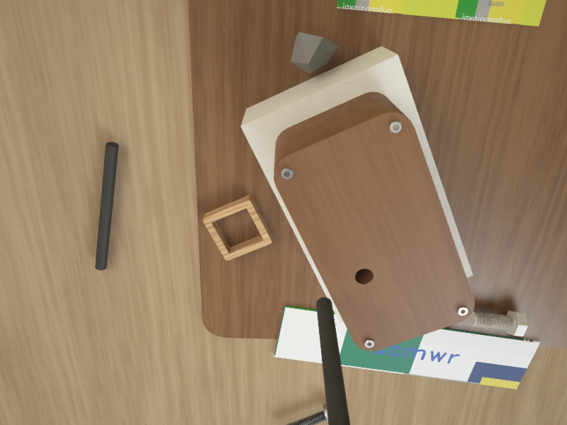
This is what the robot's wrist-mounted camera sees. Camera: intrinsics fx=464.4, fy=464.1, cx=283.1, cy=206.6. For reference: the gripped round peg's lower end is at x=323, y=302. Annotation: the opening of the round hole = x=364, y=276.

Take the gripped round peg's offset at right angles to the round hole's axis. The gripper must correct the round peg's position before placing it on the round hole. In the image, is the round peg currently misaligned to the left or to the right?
To the left

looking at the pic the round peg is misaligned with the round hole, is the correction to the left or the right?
to the right

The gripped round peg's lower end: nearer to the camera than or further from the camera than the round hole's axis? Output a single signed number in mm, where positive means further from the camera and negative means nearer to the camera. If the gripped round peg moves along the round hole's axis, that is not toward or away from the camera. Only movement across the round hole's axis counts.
3.6

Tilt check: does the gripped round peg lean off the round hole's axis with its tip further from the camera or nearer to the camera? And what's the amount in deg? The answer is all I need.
nearer, 2°

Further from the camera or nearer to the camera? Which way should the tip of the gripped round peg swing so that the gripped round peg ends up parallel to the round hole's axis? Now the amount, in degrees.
further, 2°

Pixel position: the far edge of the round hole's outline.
x=365, y=284

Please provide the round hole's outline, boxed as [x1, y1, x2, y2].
[355, 269, 373, 284]

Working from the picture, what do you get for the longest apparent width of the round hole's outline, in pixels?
18 px

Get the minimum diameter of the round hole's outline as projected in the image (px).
15 px

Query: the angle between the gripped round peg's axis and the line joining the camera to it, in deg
39°

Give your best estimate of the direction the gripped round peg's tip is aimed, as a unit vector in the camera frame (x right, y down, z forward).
[0.00, -0.45, 0.89]

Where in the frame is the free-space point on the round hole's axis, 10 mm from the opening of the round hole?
x=368, y=292

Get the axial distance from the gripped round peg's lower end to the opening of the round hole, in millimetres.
6.4 mm

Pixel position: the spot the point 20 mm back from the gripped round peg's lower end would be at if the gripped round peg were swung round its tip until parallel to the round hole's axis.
x=328, y=340

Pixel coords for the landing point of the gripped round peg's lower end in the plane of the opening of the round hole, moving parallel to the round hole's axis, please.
x=322, y=292
